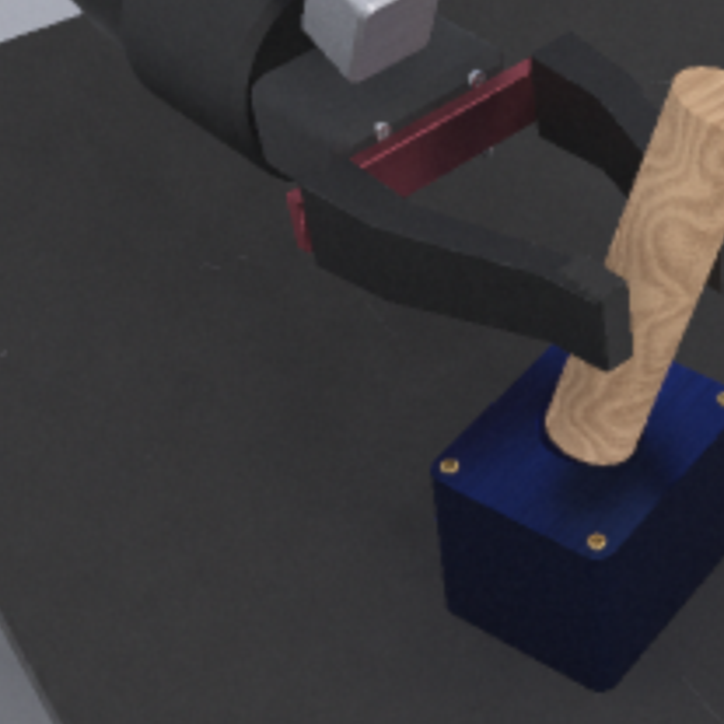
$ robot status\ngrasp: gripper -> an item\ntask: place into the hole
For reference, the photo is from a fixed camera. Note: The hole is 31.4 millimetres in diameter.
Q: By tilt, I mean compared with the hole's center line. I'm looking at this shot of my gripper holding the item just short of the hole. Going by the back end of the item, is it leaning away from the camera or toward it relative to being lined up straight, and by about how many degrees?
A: Away from the camera, 3°
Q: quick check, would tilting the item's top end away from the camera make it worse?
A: yes
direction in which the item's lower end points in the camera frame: [-0.27, 0.71, 0.65]
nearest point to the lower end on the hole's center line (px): (590, 397)
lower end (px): (590, 431)
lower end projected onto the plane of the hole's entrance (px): (591, 456)
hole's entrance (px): (590, 423)
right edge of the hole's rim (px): (646, 422)
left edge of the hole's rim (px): (535, 425)
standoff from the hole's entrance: 10.3 mm
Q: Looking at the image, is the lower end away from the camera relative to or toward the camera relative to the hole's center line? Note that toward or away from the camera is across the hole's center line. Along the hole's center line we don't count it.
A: toward
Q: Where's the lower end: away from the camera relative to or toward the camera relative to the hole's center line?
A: toward
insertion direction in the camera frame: [0.03, 0.69, 0.72]
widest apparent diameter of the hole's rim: 111 px
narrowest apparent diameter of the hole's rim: 79 px
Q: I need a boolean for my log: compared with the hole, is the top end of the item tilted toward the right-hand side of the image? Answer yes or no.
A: yes
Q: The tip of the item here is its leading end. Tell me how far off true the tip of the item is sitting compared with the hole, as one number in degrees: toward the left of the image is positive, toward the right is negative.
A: 18°
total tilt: 18°
